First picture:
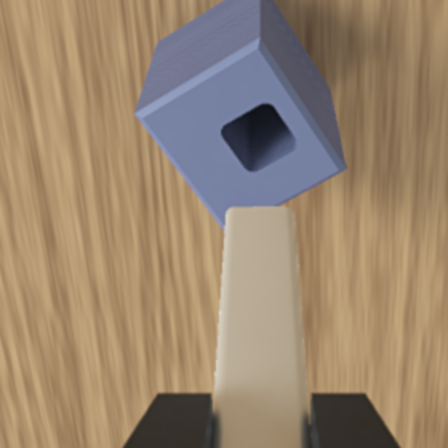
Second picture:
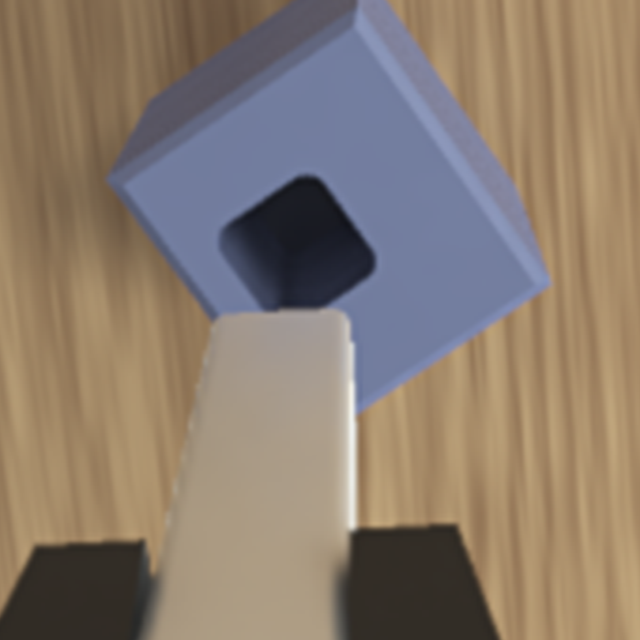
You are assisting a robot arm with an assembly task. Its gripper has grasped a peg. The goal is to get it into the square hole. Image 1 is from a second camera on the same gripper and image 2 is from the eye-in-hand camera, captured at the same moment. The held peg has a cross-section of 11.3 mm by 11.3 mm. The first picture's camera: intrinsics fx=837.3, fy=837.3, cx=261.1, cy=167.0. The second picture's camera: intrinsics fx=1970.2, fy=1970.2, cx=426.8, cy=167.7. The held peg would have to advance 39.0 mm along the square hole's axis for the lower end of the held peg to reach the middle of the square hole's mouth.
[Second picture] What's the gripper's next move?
Twist the peg 32.2° counterclockwise, as seen from its rear end. Then slide it straight in.

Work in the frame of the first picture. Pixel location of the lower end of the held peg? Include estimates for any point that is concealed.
x=260, y=235

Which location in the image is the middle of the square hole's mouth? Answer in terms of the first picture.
x=259, y=138

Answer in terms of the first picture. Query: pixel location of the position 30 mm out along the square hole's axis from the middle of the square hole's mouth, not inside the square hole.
x=259, y=210

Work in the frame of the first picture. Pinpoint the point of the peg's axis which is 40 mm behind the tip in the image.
x=260, y=405

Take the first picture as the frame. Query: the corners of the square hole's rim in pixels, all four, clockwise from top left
x=216, y=129, x=269, y=98, x=301, y=146, x=249, y=175

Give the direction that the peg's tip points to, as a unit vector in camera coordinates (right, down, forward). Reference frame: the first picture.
[0.00, -0.46, 0.89]

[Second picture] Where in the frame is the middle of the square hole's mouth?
x=296, y=251

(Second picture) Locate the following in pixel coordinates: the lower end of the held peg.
x=283, y=377

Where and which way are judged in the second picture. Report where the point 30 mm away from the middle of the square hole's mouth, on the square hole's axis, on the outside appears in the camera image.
x=287, y=339

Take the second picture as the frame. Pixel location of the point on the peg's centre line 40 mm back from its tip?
x=262, y=580

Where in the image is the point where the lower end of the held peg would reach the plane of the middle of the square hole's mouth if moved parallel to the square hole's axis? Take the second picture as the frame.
x=296, y=256

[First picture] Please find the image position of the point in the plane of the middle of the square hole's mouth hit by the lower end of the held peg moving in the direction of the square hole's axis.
x=259, y=136
